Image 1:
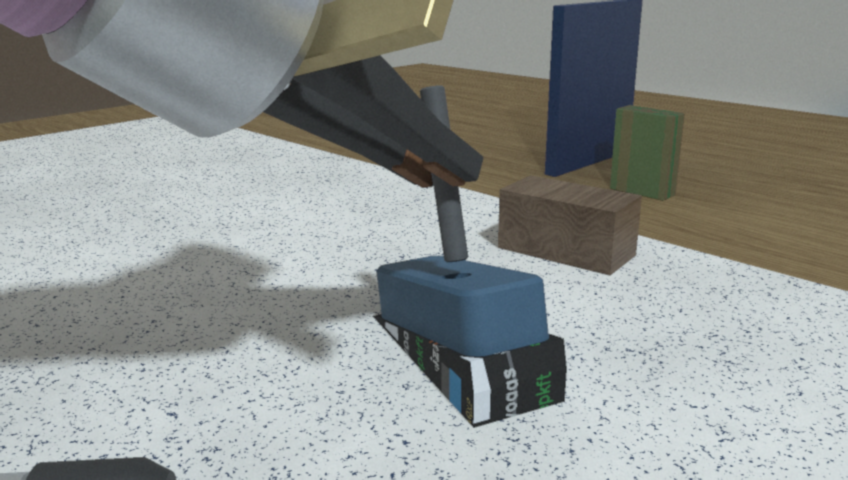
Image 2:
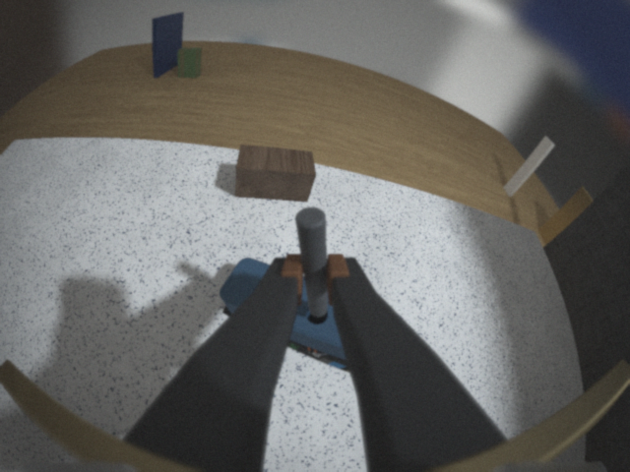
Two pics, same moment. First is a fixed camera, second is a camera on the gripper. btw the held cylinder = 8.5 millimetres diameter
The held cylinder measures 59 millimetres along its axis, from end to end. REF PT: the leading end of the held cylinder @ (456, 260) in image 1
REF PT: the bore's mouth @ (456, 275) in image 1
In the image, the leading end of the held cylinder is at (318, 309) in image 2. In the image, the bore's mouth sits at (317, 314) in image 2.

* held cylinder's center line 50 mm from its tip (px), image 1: (435, 114)
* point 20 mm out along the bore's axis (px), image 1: (450, 218)
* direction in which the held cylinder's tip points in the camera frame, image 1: [0.14, 0.99, 0.08]
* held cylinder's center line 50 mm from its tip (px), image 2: (312, 237)
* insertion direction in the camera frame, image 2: [0.00, 0.67, 0.75]
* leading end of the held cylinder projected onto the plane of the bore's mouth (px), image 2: (318, 313)
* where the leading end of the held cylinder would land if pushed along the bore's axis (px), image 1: (458, 275)
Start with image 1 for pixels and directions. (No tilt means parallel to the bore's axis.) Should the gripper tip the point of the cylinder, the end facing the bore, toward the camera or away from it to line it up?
Away from it
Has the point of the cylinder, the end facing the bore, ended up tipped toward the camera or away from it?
Toward the camera
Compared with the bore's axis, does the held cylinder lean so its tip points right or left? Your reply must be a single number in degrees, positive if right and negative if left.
2
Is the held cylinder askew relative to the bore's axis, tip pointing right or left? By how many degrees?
right, 2°
